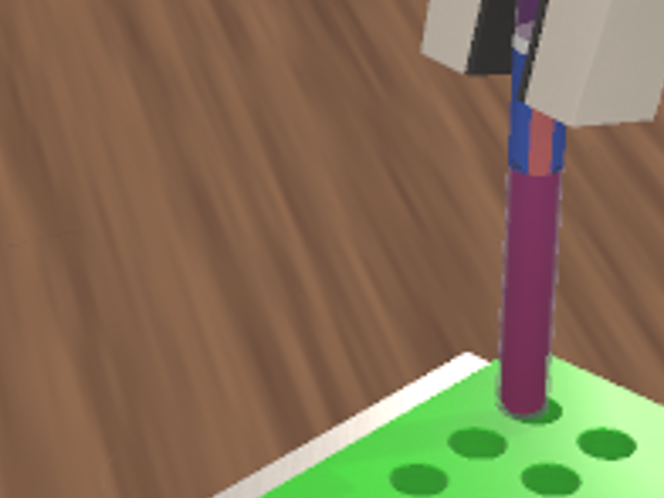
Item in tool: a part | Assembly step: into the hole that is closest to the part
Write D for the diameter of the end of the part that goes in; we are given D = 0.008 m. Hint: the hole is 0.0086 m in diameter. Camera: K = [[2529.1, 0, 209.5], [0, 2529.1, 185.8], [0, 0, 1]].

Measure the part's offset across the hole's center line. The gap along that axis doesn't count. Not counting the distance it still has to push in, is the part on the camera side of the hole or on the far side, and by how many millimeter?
On the camera side, 4 mm.
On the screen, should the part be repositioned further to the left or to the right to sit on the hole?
It should be repositioned further to the right.
